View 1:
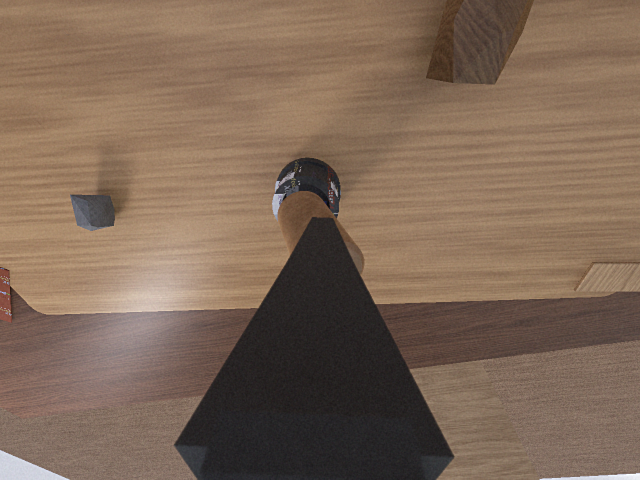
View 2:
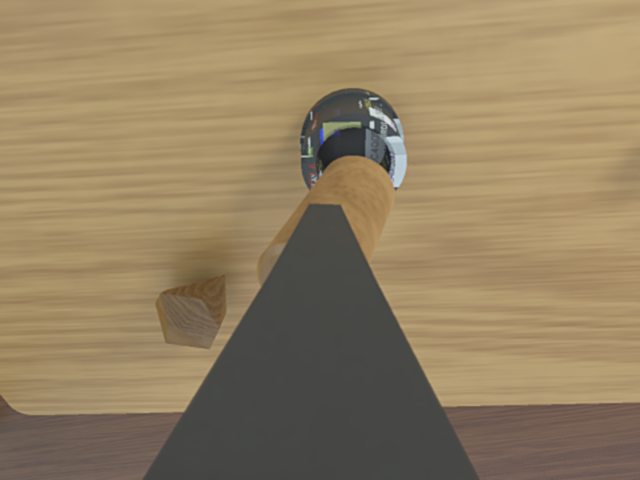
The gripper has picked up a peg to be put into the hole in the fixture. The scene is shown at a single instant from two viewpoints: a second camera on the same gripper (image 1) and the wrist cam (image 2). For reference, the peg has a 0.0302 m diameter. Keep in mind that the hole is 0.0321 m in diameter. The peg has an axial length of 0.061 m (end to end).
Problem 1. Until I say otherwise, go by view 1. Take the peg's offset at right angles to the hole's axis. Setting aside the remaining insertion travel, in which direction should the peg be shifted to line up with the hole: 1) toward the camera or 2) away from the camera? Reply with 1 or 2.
2

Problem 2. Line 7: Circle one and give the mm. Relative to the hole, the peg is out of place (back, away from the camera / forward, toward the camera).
Forward, toward the camera, 3.5 mm

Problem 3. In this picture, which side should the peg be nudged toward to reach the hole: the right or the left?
It should be nudged toward the right.

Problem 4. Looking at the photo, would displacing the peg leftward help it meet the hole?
No

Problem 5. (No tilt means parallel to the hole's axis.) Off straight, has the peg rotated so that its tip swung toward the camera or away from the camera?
Away from the camera

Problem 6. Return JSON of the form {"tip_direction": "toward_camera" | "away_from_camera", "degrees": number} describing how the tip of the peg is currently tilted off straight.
{"tip_direction": "away_from_camera", "degrees": 6}

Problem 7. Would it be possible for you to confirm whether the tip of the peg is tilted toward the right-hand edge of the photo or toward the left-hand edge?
It is tilted toward the left-hand edge.

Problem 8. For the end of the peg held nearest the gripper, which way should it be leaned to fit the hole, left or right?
left

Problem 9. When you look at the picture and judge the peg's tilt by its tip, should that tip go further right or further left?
The tip should go further right.
